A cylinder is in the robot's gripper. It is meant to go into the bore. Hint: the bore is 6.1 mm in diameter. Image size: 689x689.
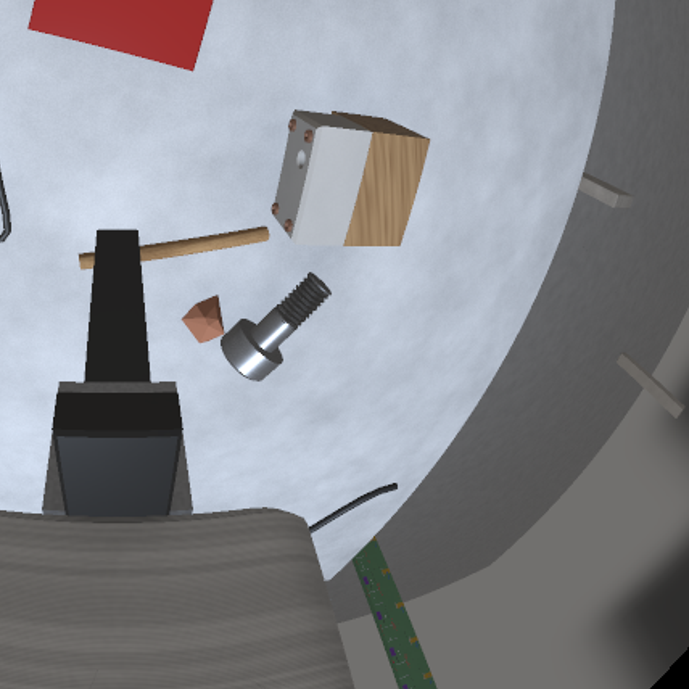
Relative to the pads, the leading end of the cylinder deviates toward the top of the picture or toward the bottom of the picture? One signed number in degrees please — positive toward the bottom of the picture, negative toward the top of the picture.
-4

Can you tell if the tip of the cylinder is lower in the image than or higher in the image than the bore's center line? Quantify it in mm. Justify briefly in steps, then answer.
Leading end at (266, 233), bore at (300, 159)
Gap along the axis ≈ 12.1 mm
Pushed straight in, it lands at (295, 234)
Its miss has a component of 75.5 px toward the bottom of the picture
Scale that way ≈ 2.64 px/mm
Offset = 75.5 / 2.64 = 28.6 mm
Final answer: 28.6 mm lower

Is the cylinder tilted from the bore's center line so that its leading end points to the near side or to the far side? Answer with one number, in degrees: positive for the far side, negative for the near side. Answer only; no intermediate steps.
+3
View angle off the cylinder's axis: 67°
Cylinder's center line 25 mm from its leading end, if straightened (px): (201, 230)
